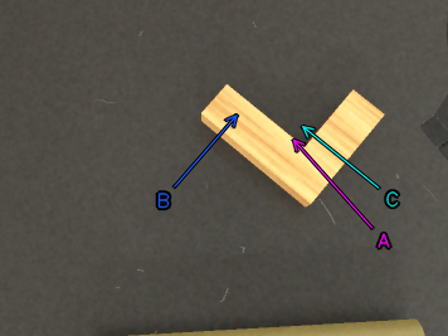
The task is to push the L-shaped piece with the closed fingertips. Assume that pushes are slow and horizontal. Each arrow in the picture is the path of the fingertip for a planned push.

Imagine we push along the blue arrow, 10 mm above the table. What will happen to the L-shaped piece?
It slides, and turns clockwise by about 15° (seen from above).
